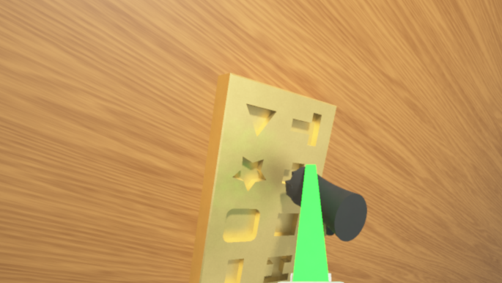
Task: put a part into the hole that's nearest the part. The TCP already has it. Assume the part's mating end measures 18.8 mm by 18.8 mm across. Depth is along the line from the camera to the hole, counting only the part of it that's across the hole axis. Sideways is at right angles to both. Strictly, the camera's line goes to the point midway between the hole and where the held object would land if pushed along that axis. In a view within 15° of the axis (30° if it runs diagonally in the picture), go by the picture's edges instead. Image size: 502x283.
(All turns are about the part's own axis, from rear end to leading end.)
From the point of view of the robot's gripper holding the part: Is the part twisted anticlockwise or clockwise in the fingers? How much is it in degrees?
4 deg clockwise
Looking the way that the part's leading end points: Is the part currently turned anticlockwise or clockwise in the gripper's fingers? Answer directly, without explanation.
clockwise
